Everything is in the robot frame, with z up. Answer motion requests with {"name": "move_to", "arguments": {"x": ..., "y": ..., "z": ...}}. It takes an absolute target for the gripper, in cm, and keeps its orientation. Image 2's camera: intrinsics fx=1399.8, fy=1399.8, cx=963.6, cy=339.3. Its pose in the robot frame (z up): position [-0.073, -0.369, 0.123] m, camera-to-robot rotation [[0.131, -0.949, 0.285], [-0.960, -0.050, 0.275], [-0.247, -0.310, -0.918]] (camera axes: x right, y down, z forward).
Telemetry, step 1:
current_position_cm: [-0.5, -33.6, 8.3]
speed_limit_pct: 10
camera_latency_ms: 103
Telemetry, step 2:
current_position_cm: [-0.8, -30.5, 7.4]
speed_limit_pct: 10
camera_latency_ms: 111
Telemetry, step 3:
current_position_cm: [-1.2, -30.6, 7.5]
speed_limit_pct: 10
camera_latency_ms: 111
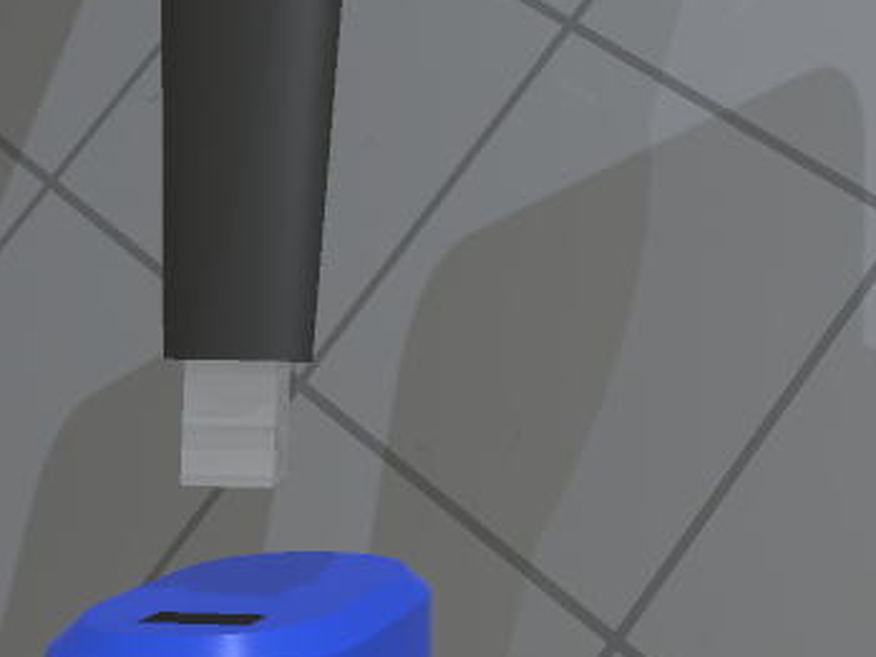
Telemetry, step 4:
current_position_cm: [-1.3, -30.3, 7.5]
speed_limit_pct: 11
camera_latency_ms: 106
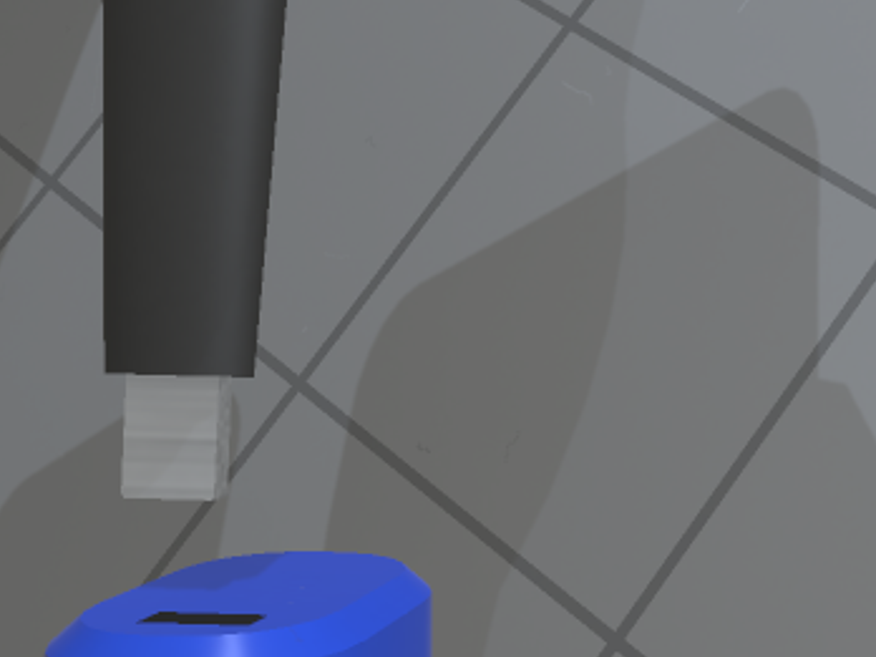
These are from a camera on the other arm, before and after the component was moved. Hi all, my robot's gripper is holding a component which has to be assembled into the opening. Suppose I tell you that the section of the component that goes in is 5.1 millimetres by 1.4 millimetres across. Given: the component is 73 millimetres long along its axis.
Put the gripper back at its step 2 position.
{"name": "move_to", "arguments": {"x": -0.8, "y": -30.5, "z": 7.4}}

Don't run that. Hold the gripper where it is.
{"name": "move_to", "arguments": {"x": -1.3, "y": -30.3, "z": 7.5}}

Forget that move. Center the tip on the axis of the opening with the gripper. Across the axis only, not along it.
{"name": "move_to", "arguments": {"x": -1.4, "y": -30.8, "z": 7.8}}
